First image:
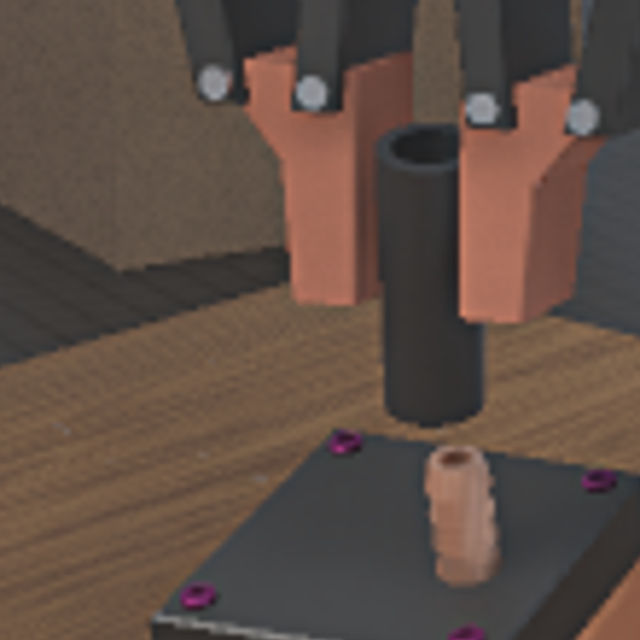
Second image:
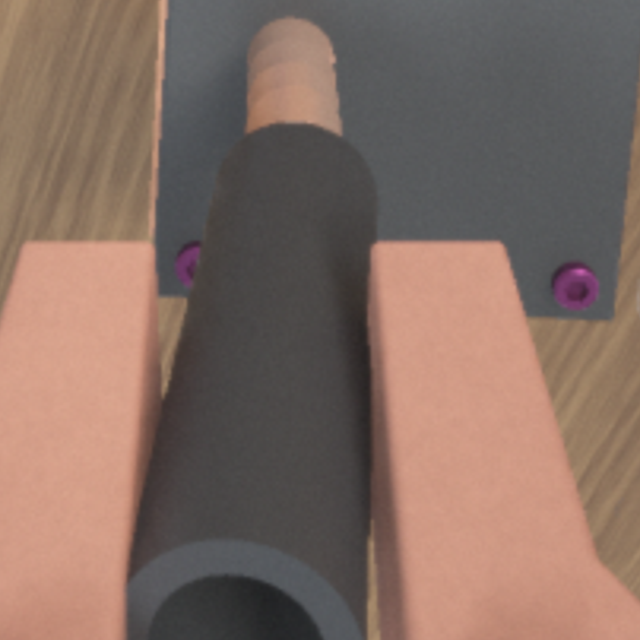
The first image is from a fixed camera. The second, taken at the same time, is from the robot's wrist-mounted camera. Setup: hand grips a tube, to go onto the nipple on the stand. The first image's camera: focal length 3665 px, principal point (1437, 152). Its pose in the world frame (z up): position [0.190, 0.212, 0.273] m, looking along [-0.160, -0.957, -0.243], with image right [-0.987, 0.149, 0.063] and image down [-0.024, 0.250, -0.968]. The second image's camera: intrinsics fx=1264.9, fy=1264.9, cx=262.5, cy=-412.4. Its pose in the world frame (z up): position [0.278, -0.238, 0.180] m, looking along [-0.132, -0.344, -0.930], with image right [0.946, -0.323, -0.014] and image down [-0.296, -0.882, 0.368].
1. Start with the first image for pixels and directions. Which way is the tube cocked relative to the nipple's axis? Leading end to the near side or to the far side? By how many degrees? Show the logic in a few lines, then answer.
If it were straight, the tube would be seen about 60° from end-on
It's seen about 57° from end-on
Its rear end leans 60 - 57 = 3° to the near side, so its leading end points to the far side
So: far side, 3 deg
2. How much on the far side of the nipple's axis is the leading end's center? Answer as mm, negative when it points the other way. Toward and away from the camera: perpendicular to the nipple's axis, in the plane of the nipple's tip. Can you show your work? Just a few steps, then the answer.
The first image: leading end at (435, 401), nipple at (455, 458)
The second image: leading end at (296, 195), nipple at (294, 156)
Let g be the gap along the axis, d the offset away from the first image's camera, and s the offset to the right in the first image
s ≈ -1.7 mm
In the first image it looks 8.8 mm out along the axis: 0.86 g + 0.52 d = 8.8
In the second image it looks 3.3 mm out along the axis: 0.53 g + 0.76 d + 0.37 s = 3.3
Solving: g = 12.3 mm, d = -3.4 mm
So: -3.4
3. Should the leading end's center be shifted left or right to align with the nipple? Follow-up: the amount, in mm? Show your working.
Leading end at (435, 401), nipple at (455, 458)
Gap along the axis ≈ 12.4 mm
Pushed straight on, it lands at (445, 472)
Its miss has a component of 11.5 px left
Scale that way ≈ 6.82 px/mm
Offset = 11.5 / 6.82 = 1.7 mm
So: right, 1.7 mm
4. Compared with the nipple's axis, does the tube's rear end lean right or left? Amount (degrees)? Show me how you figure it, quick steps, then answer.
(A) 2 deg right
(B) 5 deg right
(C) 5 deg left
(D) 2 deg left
Leading end at (435, 401)
30 mm back along its center line: (430, 228)
If it were straight, that would be at (410, 224)
The difference has a component of 19.3 px right
At about 7.09 px/mm, that's 19.3 / 7.09 = 2.7 mm
Its rear end leans asin(2.7 / 30) = 5° that way, so its leading end points left
So: B
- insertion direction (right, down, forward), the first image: [0.00, 0.89, 0.46]
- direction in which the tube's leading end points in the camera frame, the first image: [-0.11, 0.87, 0.48]
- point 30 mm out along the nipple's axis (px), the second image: (304, 380)
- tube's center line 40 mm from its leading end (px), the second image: (243, 599)
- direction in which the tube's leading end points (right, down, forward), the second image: [0.10, -0.13, 0.99]
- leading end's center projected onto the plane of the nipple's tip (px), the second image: (293, 120)
